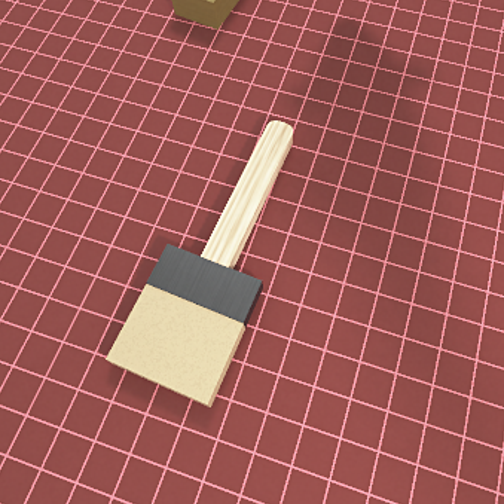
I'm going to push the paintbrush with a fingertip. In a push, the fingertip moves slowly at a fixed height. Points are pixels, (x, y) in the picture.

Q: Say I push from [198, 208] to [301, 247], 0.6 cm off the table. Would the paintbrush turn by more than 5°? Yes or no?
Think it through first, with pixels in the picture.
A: In the picture, it goes mostly right.
The center of mass is at [211, 273].
The push's line passes above the center of mass.
Pushing right, above the center of mass, turns it clockwise.
Answer: Yes
